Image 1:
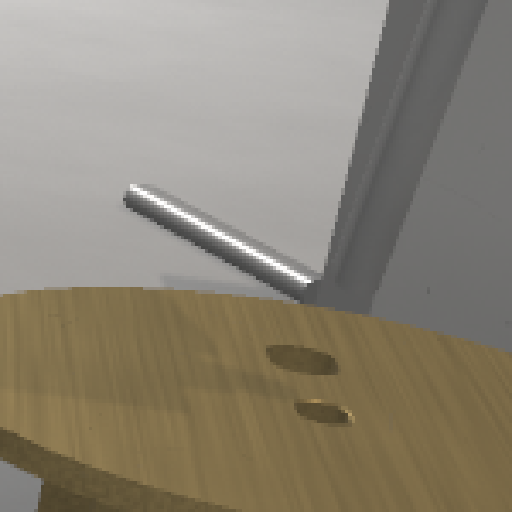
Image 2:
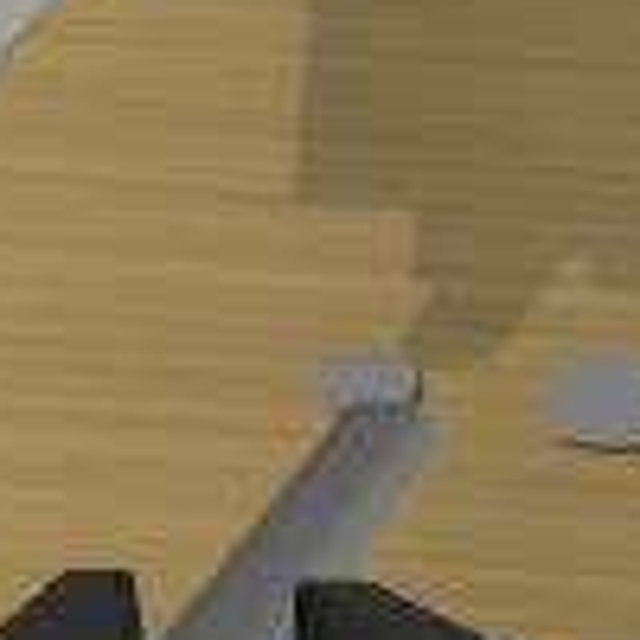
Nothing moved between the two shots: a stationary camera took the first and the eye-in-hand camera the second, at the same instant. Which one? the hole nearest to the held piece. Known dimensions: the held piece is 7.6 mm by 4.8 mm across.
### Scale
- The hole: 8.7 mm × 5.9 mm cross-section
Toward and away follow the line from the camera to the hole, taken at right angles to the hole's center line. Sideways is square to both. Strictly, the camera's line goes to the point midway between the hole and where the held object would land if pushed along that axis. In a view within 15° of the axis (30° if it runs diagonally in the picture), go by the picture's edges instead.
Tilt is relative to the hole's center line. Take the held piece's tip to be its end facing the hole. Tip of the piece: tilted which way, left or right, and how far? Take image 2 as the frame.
16° to the right
